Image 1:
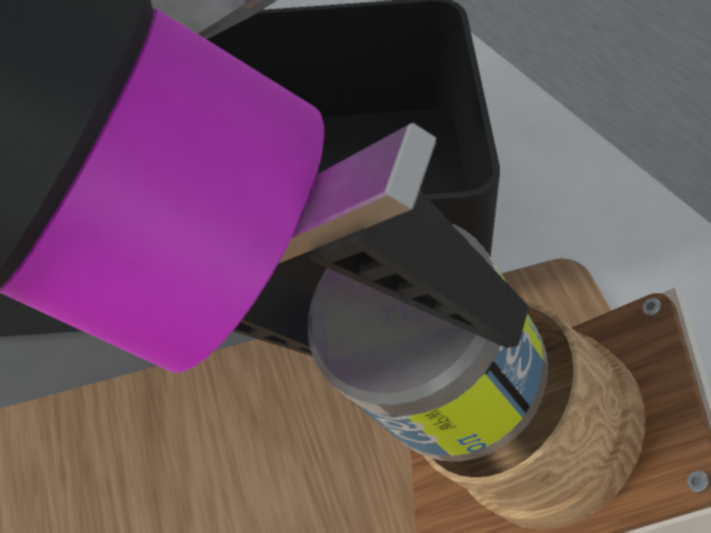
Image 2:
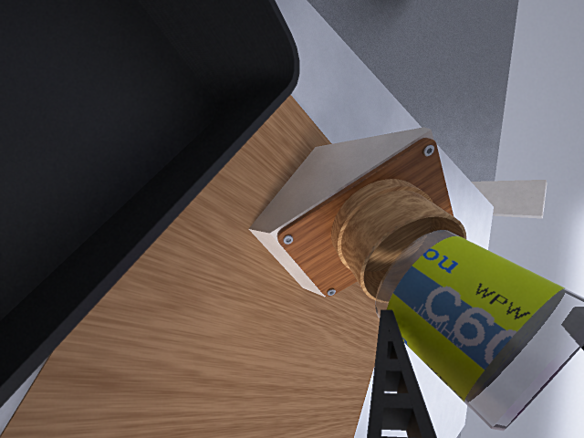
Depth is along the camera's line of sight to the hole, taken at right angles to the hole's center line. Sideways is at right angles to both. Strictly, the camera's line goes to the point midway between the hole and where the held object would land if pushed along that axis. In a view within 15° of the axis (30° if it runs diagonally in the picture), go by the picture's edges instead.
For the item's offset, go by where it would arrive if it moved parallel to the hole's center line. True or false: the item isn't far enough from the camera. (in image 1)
False
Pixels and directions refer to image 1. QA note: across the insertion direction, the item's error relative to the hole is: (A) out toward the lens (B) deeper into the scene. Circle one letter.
B
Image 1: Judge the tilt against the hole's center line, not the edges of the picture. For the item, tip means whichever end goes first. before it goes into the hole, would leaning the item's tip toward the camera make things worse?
no
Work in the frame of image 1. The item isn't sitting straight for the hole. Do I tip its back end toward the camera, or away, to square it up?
Away
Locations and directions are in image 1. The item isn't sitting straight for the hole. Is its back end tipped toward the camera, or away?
Toward
